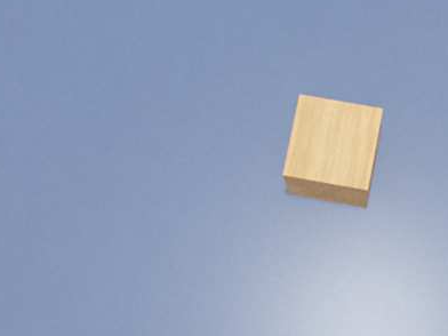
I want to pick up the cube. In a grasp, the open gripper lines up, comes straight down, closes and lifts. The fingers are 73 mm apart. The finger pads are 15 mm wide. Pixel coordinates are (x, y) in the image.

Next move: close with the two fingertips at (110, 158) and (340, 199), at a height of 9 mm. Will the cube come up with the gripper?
No
